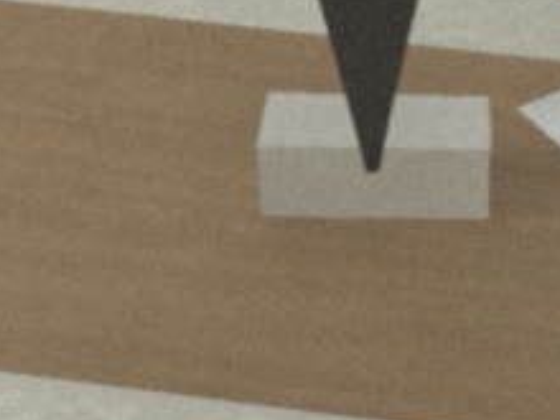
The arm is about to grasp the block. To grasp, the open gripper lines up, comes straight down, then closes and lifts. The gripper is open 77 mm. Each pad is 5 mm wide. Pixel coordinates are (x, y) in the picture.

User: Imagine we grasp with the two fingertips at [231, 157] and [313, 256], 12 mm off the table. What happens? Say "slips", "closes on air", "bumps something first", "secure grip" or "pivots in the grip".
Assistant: slips
